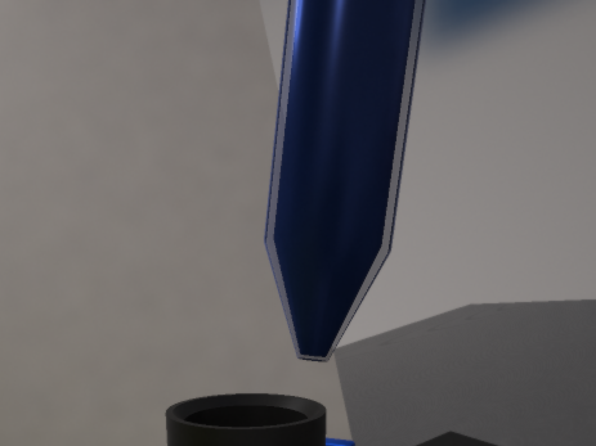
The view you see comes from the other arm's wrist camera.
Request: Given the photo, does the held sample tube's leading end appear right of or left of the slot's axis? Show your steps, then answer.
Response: Tip at (312, 359), slot at (246, 408)
Gap along the axis ≈ 9.1 mm
Pushed straight in, it lands at (312, 409)
Its miss has a component of 66.1 px right
Scale that way ≈ 5.44 px/mm
Offset = 66.1 / 5.44 = 12.2 mm
=> right
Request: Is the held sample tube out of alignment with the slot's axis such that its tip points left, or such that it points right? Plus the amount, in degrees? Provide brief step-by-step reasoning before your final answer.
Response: Tip at (312, 359)
50 mm back along its center line: (349, 56)
If it were straight, that would be at (315, 49)
The difference has a component of 35.3 px right
At about 6.25 px/mm, that's 35.3 / 6.25 = 5.6 mm
Its back end leans asin(5.6 / 50) = 6° that way, so its tip points left
=> left, 6°
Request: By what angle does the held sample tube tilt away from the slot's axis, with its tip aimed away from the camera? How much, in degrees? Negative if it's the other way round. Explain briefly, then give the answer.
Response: If it were straight, the held sample tube would be seen about 83° from end-on
It's seen about 86° from end-on
Its back end leans 86 - 83 = 3° farther from the camera, so its tip points closer to the camera
=> -3
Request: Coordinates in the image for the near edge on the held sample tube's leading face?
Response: (313, 361)
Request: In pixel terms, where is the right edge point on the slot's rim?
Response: (308, 408)
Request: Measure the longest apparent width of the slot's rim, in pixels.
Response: 124 px
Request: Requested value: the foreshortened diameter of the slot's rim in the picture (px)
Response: 28 px
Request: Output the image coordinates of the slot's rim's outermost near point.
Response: (240, 423)
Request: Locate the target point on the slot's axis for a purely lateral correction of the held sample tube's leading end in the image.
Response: (245, 359)
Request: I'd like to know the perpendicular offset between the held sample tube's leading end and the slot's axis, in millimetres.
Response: 12.2 mm
